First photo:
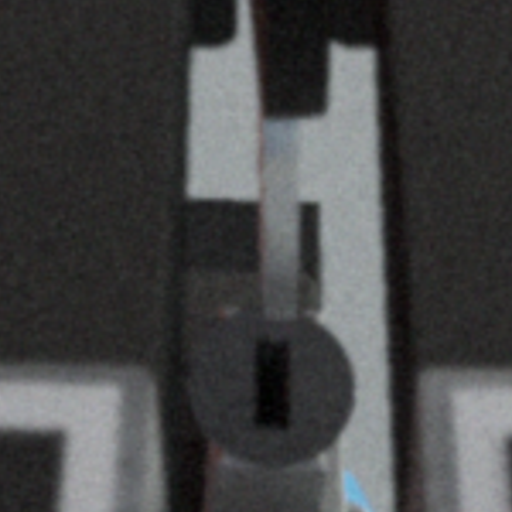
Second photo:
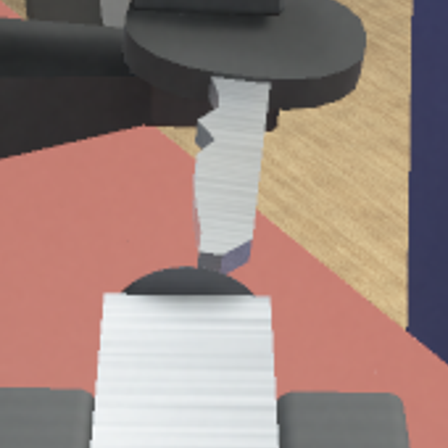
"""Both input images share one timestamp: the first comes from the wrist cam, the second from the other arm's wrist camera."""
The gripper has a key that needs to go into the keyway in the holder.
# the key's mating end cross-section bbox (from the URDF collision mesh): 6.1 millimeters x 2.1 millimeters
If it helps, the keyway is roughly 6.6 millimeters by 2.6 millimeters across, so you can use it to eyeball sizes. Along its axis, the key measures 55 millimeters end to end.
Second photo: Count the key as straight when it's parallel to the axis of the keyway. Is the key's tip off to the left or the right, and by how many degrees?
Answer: The left, 5°
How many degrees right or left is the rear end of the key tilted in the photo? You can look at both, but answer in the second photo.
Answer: 5° right.
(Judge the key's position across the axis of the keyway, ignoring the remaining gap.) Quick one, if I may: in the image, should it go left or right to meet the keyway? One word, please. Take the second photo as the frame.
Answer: left
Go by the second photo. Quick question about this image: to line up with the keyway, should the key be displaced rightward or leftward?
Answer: It should be displaced leftward.
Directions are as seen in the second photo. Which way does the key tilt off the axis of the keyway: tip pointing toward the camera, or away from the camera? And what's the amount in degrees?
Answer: 4 deg toward
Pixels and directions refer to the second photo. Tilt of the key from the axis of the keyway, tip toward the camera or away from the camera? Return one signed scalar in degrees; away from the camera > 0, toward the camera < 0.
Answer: -4
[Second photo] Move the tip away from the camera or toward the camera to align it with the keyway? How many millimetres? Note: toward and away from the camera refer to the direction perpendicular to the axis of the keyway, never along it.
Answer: 0.1 mm away
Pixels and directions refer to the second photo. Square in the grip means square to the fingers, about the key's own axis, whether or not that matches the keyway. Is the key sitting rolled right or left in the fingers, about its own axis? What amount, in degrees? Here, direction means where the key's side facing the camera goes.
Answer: 5 deg right
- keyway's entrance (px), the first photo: (271, 384)
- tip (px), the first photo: (279, 308)
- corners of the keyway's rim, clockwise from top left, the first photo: (254, 340), (289, 341), (289, 429), (253, 428)
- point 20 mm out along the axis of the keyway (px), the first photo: (289, 253)
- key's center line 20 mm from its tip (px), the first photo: (278, 136)
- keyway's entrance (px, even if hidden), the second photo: (186, 334)
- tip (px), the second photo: (209, 265)
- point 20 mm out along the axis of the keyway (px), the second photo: (188, 186)
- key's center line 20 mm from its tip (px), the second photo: (227, 146)
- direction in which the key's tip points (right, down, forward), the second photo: [-0.13, 0.62, -0.77]
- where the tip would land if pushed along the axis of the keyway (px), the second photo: (209, 334)
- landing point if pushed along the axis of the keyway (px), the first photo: (272, 362)
